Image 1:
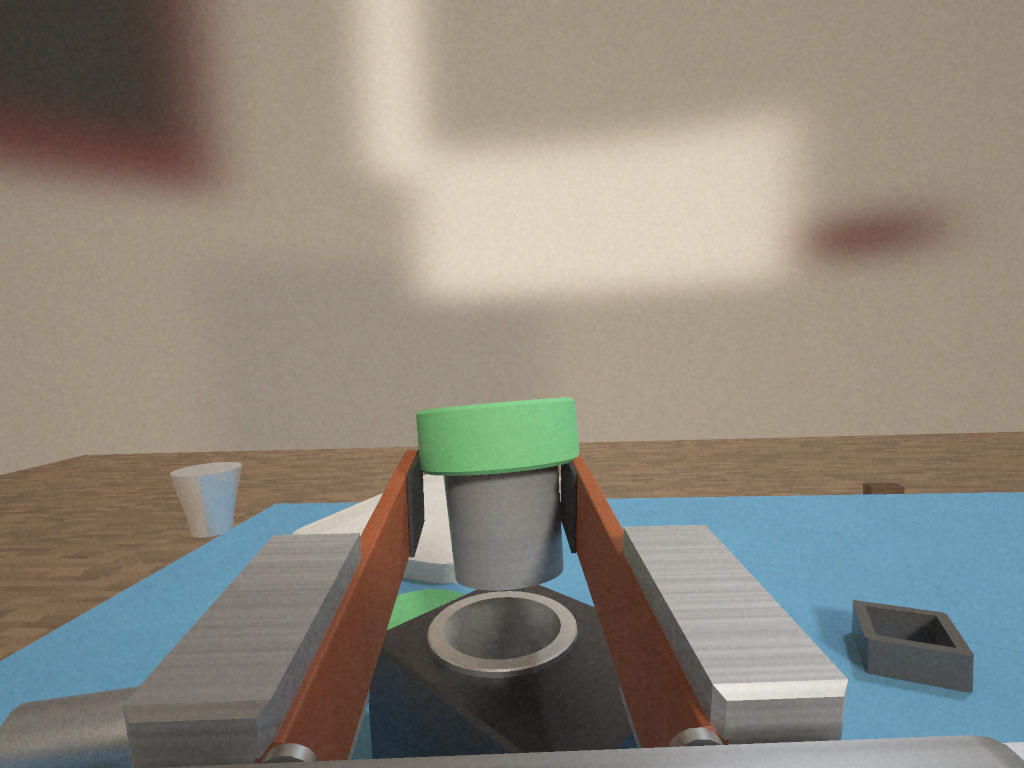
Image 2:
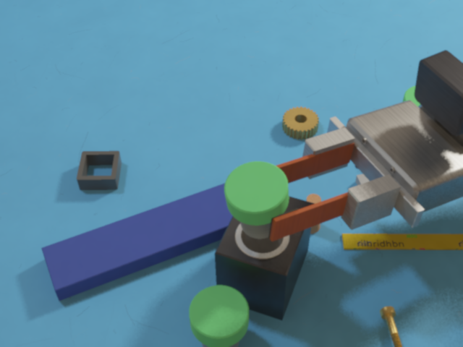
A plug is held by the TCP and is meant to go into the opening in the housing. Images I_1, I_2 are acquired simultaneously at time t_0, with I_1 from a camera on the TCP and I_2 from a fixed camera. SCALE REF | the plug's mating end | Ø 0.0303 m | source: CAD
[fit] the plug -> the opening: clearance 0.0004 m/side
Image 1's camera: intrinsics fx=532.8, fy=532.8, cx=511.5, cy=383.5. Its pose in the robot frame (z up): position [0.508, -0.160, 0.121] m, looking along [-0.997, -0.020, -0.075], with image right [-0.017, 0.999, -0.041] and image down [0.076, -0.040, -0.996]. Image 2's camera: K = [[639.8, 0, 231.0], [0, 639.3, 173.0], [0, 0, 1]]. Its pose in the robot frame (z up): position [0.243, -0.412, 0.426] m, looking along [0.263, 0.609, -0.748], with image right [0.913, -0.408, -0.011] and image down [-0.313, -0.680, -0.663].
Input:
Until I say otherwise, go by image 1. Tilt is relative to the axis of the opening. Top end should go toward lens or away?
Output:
toward
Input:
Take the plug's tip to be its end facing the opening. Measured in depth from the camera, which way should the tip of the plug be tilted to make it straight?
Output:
Away from the camera
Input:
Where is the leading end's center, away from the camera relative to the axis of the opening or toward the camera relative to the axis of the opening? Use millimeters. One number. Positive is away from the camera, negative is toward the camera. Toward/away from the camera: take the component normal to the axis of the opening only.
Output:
0.4
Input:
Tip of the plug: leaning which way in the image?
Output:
Right
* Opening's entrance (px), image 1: (502,624)
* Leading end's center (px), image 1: (509,571)
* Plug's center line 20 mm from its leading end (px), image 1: (503,495)
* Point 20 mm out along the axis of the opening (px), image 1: (499,551)
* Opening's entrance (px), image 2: (262,235)
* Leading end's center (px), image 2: (260,221)
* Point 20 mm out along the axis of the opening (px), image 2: (262,218)
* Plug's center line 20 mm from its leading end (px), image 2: (258,206)
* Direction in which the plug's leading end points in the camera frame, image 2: [0.11, 0.59, 0.80]
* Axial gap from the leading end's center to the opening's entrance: 14.3 mm
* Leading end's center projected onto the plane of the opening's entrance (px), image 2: (260,233)
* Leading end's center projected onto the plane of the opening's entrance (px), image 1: (511,623)
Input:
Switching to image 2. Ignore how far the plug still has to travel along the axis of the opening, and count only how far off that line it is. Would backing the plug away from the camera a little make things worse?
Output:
Yes
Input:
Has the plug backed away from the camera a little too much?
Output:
Yes
